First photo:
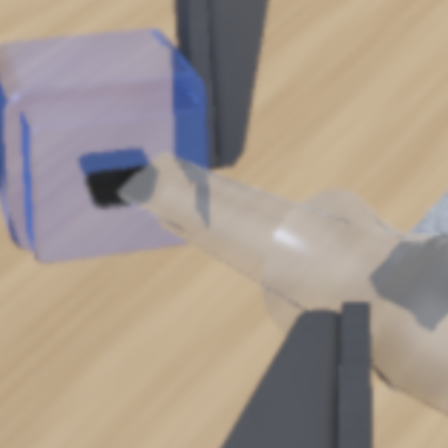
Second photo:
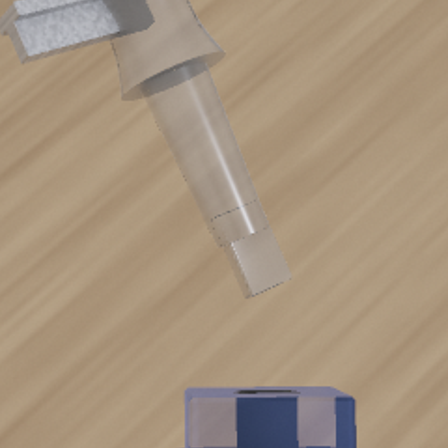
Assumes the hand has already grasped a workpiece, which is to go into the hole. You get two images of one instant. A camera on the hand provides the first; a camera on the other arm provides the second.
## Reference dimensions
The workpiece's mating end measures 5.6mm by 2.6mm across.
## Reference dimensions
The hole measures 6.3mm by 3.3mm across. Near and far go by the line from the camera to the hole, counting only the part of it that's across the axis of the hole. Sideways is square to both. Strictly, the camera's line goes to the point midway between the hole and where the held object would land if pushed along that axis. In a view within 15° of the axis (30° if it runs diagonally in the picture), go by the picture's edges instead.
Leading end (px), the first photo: x=146, y=181
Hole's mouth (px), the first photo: x=122, y=187
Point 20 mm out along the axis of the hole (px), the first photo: x=167, y=272
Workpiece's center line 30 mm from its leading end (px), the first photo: x=378, y=290
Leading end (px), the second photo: x=266, y=289
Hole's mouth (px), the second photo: x=265, y=391
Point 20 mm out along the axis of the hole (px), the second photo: x=263, y=200
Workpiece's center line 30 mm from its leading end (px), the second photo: x=148, y=20
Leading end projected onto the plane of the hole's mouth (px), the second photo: x=268, y=395
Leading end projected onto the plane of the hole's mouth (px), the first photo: x=123, y=141
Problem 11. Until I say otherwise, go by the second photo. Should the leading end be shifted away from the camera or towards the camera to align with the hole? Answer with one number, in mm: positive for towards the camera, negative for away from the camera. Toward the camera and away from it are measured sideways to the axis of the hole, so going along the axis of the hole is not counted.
-4.4
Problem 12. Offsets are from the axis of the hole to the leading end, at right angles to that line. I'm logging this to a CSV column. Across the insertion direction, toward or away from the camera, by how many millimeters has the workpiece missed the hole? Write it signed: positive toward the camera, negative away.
4.4
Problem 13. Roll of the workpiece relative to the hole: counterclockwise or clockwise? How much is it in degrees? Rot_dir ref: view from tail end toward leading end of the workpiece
Counterclockwise, 29°
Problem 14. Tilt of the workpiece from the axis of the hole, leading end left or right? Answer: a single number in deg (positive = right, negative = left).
+23
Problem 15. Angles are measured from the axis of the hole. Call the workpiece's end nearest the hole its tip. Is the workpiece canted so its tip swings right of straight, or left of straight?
Right
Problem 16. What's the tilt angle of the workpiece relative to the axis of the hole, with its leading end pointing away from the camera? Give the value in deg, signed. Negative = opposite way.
+3
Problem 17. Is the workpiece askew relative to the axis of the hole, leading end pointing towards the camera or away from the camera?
Away
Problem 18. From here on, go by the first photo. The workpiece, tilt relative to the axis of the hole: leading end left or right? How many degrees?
Left, 21°
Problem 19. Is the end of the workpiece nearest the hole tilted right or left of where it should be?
left
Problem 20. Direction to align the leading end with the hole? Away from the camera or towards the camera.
Away
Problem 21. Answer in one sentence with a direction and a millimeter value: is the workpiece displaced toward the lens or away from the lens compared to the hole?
It is displaced 3.9 mm toward the lens.
